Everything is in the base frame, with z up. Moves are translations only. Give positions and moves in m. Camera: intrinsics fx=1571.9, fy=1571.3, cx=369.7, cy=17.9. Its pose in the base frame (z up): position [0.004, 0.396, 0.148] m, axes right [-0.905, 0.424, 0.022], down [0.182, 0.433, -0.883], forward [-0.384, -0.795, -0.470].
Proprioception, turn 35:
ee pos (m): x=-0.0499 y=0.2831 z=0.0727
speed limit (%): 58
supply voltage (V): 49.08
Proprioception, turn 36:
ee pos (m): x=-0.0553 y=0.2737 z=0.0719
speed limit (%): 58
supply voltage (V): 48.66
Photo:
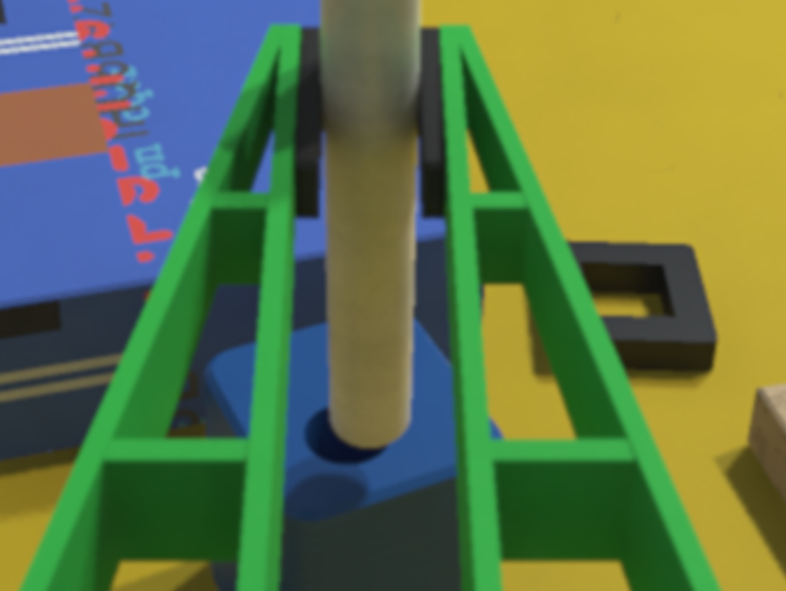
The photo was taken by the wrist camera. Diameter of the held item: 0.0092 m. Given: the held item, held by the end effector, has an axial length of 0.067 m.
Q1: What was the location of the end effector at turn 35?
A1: x=-0.0499 y=0.2831 z=0.0727
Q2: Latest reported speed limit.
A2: 58%
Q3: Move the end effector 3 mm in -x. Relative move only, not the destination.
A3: x=-0.0030 y=0.0000 z=0.0000
